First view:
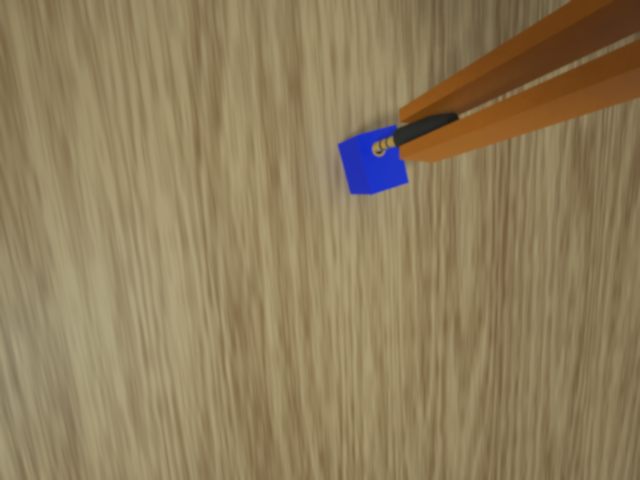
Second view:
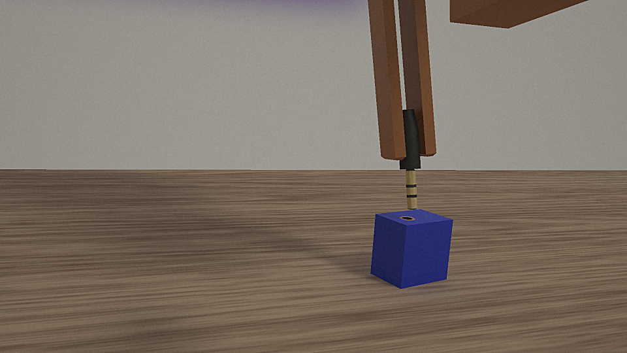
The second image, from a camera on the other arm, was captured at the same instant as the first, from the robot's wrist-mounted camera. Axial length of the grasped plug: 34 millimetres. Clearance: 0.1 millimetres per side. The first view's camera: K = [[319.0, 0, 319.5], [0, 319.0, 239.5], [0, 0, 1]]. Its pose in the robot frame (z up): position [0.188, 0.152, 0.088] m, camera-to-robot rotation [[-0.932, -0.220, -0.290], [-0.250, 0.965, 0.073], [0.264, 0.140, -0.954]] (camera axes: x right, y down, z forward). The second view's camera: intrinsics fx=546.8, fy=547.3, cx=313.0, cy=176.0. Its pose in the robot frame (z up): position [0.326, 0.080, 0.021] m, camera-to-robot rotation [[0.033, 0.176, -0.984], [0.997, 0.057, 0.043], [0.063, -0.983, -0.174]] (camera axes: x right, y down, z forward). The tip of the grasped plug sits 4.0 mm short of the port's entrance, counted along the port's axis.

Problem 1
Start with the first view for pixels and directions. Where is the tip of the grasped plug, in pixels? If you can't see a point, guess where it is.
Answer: (375, 147)
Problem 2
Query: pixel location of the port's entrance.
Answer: (378, 149)
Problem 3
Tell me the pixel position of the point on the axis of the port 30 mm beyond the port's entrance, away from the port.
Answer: (425, 135)
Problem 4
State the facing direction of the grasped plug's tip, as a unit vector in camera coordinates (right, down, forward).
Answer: [-0.44, -0.06, 0.90]
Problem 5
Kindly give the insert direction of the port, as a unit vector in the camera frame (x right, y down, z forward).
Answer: [-0.26, -0.14, 0.95]
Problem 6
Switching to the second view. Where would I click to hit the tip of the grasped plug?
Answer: (412, 209)
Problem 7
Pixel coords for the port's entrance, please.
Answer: (407, 218)
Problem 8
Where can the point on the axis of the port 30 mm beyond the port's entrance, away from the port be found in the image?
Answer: (415, 133)
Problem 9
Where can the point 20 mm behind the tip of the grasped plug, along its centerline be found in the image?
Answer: (409, 151)
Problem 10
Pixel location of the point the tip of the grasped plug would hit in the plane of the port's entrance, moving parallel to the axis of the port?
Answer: (411, 220)
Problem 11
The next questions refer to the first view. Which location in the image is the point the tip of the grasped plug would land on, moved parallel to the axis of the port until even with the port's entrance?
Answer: (371, 148)
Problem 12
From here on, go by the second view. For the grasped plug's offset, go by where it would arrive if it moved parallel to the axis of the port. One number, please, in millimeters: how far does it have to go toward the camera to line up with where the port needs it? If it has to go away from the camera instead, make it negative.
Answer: -2.7 mm
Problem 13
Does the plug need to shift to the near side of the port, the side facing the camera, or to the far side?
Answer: far
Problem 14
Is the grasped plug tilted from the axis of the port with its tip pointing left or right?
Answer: Right
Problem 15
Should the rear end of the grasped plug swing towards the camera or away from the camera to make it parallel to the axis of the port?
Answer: Towards
